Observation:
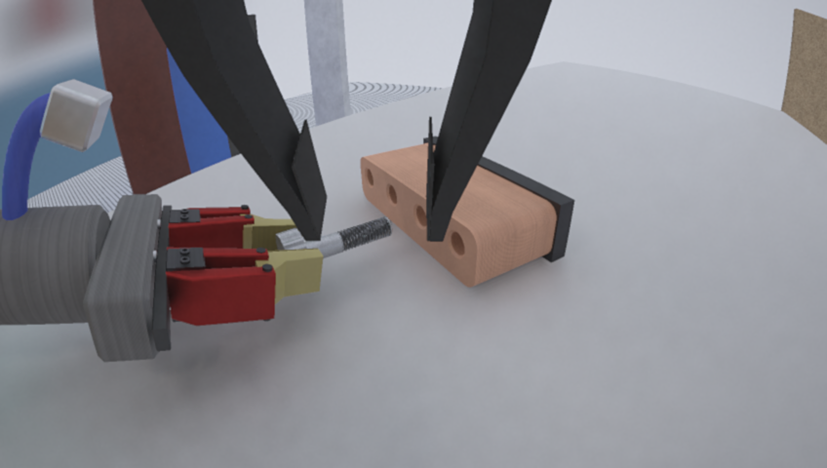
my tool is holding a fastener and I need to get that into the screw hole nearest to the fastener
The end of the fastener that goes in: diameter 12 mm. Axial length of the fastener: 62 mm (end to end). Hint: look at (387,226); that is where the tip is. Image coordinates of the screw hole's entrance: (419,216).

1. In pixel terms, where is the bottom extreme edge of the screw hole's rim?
(423,227)

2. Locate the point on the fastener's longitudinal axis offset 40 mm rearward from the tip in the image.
(323,247)

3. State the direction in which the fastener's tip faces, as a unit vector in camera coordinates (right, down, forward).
[0.84, -0.29, 0.45]

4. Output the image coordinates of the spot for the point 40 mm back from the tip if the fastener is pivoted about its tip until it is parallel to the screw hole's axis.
(322,246)

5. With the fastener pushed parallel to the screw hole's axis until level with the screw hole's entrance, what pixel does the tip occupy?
(419,216)
